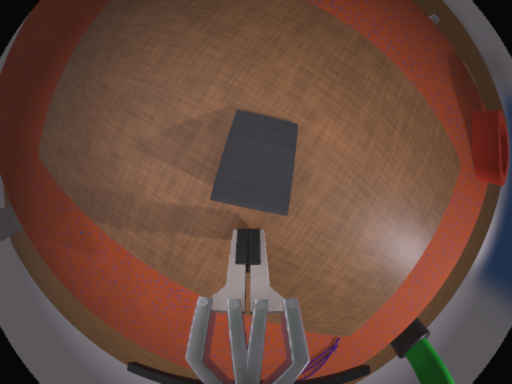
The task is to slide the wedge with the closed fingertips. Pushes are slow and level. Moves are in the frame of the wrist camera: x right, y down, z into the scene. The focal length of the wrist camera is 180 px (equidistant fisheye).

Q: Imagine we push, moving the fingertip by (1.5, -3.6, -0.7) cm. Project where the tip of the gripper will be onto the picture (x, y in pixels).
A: (274, 178)

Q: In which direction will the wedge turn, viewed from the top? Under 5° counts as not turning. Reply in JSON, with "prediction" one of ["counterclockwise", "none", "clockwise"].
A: {"prediction": "counterclockwise"}
